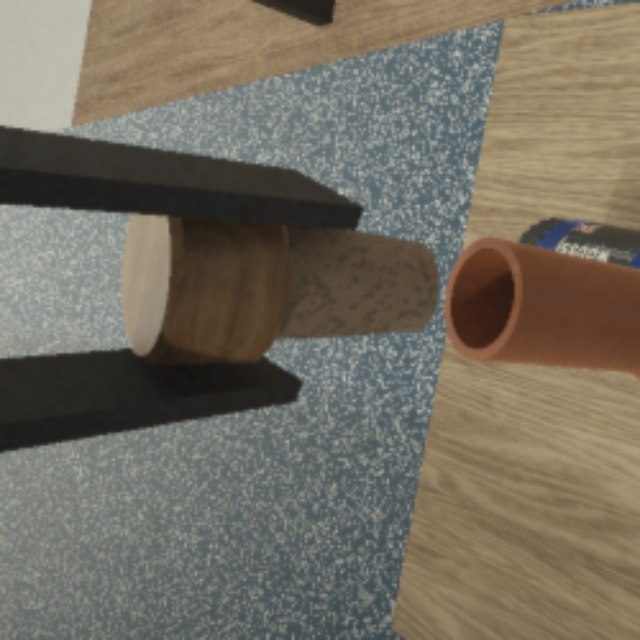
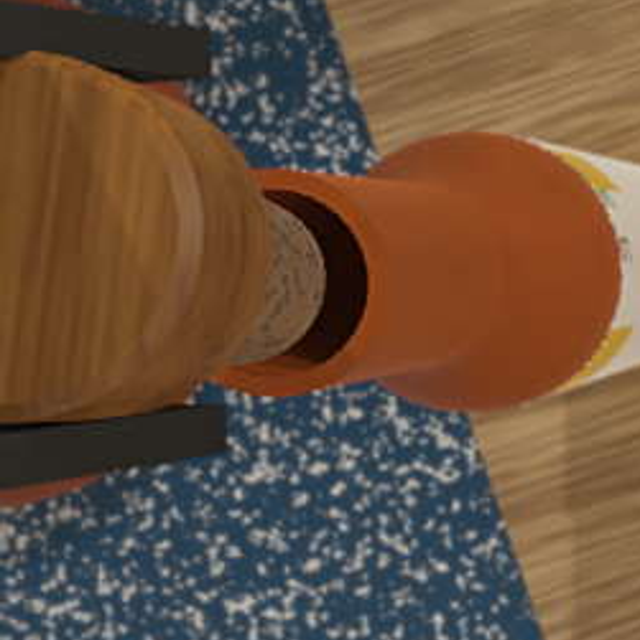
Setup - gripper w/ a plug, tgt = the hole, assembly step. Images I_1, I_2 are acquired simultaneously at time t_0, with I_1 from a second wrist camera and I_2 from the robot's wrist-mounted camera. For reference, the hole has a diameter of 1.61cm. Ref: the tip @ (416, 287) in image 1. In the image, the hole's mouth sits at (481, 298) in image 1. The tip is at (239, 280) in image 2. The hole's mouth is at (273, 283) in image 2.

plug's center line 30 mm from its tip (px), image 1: (181, 273)
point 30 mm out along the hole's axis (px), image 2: (79, 293)
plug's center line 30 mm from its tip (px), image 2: (35, 239)
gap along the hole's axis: 10.2 mm
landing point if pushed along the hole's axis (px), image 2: (293, 278)
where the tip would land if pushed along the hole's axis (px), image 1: (474, 296)
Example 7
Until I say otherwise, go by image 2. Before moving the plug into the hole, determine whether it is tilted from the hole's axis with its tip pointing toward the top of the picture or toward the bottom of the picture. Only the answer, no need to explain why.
down
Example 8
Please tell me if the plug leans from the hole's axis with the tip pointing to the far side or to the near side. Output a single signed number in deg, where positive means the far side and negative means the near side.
2
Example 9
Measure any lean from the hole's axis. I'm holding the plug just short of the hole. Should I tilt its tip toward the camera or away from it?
Toward the camera.
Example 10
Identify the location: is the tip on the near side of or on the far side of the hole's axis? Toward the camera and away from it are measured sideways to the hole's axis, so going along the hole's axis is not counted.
near side
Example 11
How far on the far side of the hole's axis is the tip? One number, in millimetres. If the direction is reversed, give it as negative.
-1.7
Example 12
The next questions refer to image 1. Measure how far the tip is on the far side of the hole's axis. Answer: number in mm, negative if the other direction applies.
1.8
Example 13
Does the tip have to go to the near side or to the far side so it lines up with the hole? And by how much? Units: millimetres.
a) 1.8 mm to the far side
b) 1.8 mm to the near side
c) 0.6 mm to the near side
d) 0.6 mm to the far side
b
